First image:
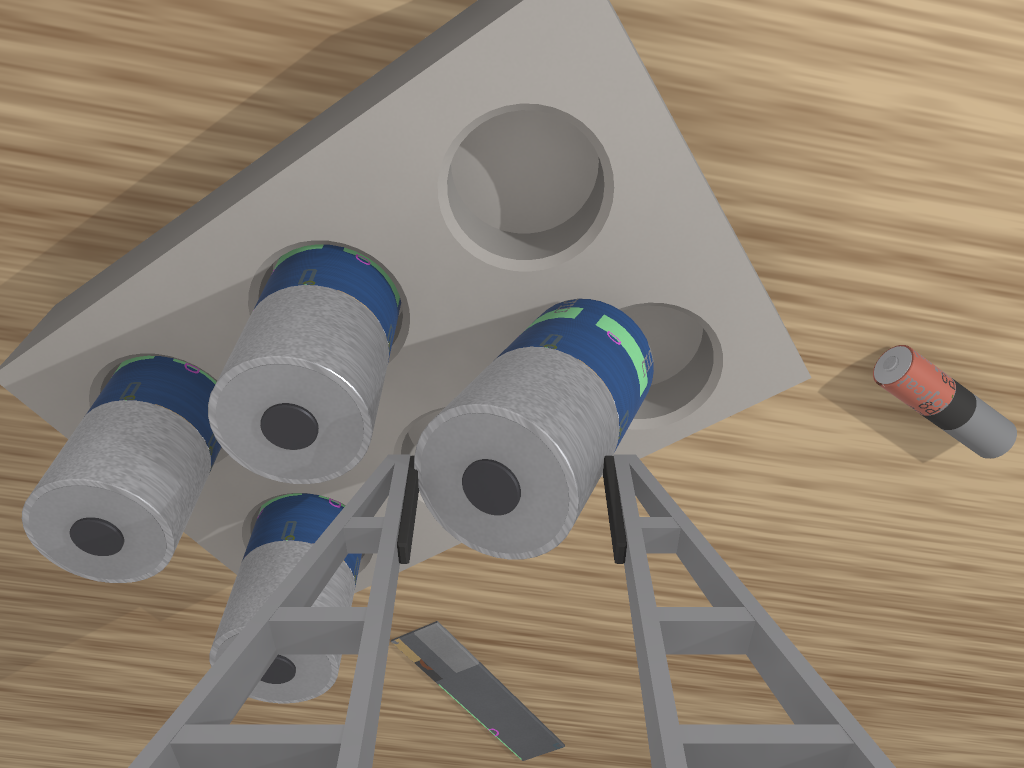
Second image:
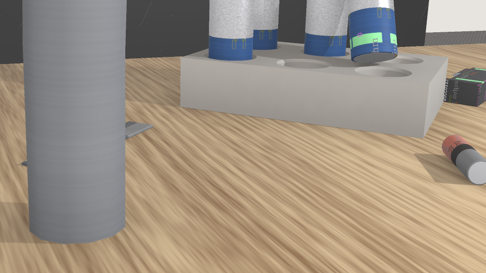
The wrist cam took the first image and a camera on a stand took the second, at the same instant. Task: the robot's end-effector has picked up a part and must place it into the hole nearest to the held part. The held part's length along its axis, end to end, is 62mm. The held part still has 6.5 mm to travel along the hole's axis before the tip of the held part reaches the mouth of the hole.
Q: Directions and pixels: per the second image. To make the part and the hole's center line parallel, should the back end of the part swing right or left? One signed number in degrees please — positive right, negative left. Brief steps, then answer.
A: Tip at (374, 57)
30 mm back along its center line: (371, 17)
If it were straight, that would be at (377, 15)
The difference has a component of 6.7 px left
At about 1.42 px/mm, that's 6.7 / 1.42 = 4.7 mm
Its back end leans asin(4.7 / 30) = 9° that way, so its tip points right
Final answer: 9
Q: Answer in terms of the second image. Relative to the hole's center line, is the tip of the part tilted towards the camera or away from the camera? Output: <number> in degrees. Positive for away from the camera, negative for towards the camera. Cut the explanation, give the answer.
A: -22
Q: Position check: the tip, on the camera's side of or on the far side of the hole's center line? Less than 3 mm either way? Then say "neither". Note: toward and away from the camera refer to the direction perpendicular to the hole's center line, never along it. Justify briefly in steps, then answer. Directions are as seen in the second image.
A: The second image: tip at (374, 57), hole at (383, 71)
The first image: tip at (588, 361), hole at (645, 369)
Let g be the gap along the axis, d the offset away from the second image's camera, and s the offset to the right in the second image
s ≈ -6.8 mm
In the second image it looks 9.2 mm out along the axis: 0.98 g + 0.18 d = 9.2
In the first image it looks -5.1 mm out along the axis: 0.58 g - 0.72 d - 0.37 s = -5.1
Solving: g = 6.5 mm, d = 15.8 mm
Final answer: Far side
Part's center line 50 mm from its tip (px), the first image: (514, 457)
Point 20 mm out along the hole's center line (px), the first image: (656, 416)
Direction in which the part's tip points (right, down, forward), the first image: [0.37, -0.40, 0.84]
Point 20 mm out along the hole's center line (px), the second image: (385, 42)
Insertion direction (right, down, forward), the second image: [-0.03, 0.96, 0.28]
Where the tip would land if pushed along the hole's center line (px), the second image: (373, 66)
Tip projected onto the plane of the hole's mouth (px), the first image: (586, 347)
